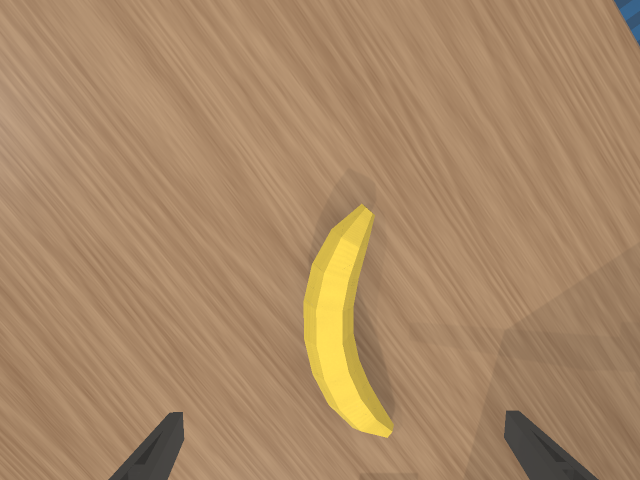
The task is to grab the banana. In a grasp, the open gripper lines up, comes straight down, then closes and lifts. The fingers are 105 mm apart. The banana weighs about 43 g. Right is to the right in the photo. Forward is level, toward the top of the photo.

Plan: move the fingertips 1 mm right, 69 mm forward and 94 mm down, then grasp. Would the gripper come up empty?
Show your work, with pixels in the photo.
Open fingertips: [227, 186] and [443, 186]
Their height above the table: 14 mm
Way in: clear.
Between the pads: nothing. They close 15 mm to the side of it.
Answer: Yes.

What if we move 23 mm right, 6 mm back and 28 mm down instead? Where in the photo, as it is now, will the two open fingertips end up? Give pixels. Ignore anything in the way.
[262, 398] and [534, 397]

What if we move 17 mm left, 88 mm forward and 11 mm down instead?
[122, 150] and [456, 151]

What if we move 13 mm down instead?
[193, 404] and [490, 402]

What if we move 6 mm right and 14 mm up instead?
[190, 452] and [542, 450]

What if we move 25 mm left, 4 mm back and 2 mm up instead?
[104, 440] and [430, 439]

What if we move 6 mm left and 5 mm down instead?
[169, 417] and [482, 415]

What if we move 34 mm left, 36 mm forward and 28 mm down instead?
[105, 294] and [392, 294]

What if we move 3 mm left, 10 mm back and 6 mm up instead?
[170, 465] and [499, 463]
